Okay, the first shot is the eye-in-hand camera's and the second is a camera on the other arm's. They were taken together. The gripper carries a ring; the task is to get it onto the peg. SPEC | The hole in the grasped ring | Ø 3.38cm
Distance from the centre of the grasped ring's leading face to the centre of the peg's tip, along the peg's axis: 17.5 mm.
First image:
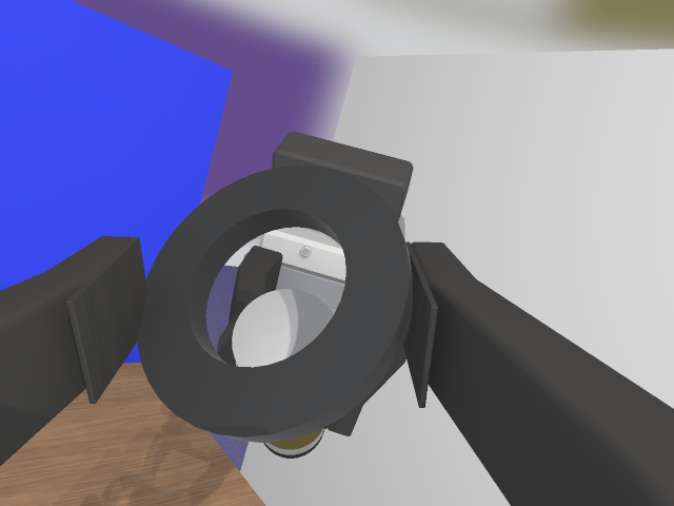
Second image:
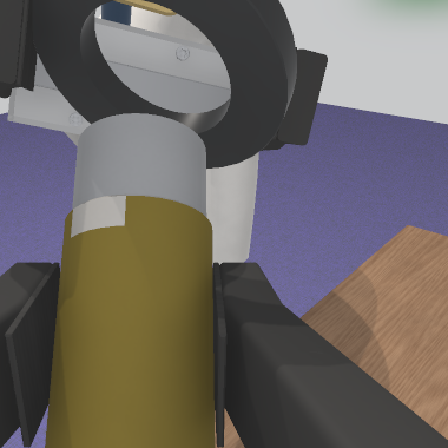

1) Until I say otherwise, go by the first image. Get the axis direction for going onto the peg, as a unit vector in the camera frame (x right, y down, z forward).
[-0.06, 0.52, 0.85]
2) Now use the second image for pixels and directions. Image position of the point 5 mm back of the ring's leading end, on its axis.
[163, 60]
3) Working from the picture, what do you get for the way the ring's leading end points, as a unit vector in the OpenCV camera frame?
[-0.34, 0.85, -0.41]
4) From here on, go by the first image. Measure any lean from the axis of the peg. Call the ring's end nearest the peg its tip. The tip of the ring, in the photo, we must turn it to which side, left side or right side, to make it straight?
left
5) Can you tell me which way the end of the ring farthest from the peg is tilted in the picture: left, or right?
Left
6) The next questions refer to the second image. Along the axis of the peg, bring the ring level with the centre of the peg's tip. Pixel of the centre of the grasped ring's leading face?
[152, 148]
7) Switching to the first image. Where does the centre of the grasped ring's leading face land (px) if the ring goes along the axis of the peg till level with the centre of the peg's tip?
[280, 327]
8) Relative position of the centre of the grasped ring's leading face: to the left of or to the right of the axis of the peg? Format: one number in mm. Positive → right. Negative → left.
-1
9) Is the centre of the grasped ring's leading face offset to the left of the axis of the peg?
yes
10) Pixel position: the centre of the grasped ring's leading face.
[278, 296]
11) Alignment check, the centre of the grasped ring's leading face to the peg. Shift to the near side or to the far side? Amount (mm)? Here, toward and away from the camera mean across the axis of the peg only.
near side, 3 mm
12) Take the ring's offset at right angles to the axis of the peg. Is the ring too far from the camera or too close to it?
Too far from the camera, by 3 mm.
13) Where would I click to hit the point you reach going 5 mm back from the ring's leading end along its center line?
[268, 286]
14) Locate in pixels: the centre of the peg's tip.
[286, 337]
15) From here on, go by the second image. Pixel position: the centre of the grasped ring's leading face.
[154, 76]
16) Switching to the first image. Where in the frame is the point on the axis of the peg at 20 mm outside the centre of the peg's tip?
[284, 301]
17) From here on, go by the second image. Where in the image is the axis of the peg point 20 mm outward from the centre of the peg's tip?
[145, 72]
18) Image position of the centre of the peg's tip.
[142, 153]
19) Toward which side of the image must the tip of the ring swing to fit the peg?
Right
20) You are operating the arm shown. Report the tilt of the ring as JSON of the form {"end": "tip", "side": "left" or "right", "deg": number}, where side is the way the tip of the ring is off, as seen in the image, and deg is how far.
{"end": "tip", "side": "left", "deg": 20}
